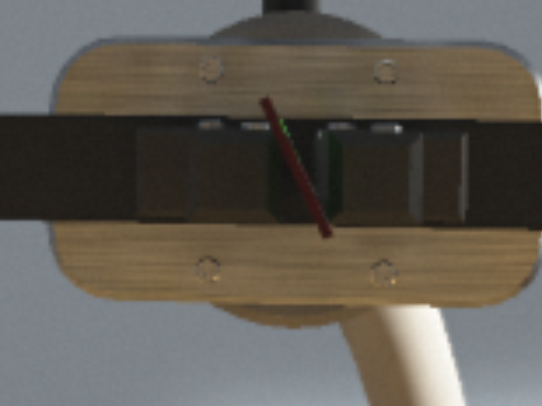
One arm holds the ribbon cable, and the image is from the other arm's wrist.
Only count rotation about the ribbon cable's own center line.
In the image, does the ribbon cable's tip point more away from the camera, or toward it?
toward
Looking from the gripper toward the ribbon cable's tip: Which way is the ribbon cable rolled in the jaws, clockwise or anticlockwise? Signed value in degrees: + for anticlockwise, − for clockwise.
-26
